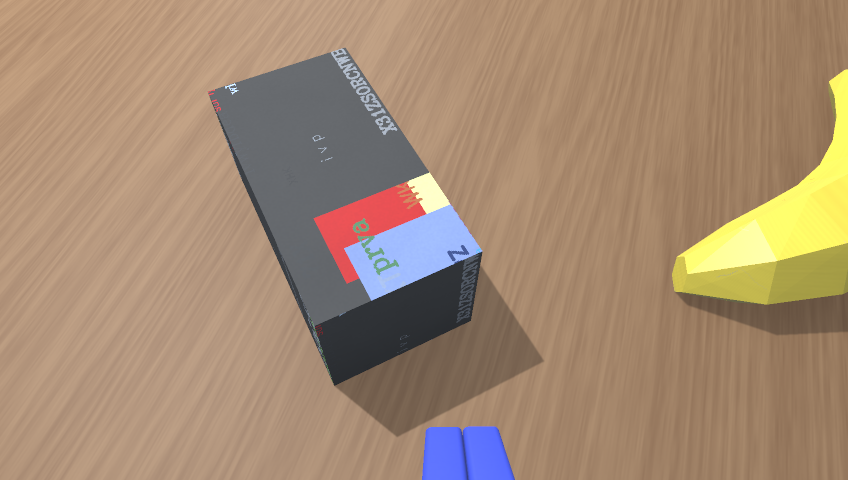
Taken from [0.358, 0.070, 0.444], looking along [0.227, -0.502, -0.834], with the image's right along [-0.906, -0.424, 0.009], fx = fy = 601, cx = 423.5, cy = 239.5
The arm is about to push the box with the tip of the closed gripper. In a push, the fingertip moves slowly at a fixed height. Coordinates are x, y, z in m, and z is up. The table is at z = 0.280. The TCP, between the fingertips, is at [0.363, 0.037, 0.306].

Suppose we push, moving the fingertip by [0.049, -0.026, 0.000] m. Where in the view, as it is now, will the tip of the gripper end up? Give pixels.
[326, 286]

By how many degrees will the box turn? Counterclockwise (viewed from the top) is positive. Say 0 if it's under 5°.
-14
